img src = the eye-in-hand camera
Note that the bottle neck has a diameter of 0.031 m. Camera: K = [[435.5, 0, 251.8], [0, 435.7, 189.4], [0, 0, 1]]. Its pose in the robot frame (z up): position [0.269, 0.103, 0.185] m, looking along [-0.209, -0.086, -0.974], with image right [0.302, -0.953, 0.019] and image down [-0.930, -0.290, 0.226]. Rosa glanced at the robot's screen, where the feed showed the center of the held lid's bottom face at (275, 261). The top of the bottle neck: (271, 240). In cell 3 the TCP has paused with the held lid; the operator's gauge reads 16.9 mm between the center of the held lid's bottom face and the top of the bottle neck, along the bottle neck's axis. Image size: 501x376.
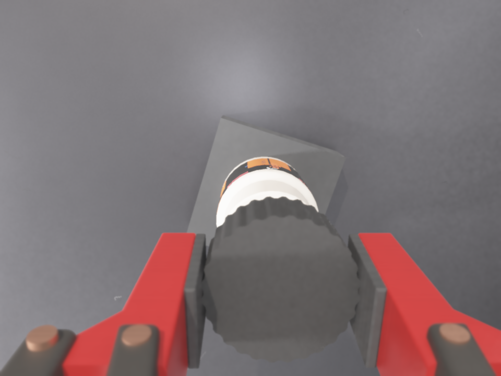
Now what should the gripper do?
It's lined up and straight, so slide it straight on.
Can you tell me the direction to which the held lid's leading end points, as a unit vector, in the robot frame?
[0.00, 0.00, -1.00]
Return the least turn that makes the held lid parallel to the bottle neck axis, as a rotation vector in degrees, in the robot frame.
[0, 0, 0]
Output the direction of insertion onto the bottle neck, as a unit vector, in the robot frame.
[0.00, 0.00, -1.00]
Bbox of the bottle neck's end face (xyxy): [223, 193, 319, 285]
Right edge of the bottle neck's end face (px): (319, 232)
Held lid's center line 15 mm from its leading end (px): (279, 286)
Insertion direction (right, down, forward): [-0.02, -0.23, 0.97]
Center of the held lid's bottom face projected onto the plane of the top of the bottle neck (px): (271, 240)
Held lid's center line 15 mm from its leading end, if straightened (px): (279, 286)
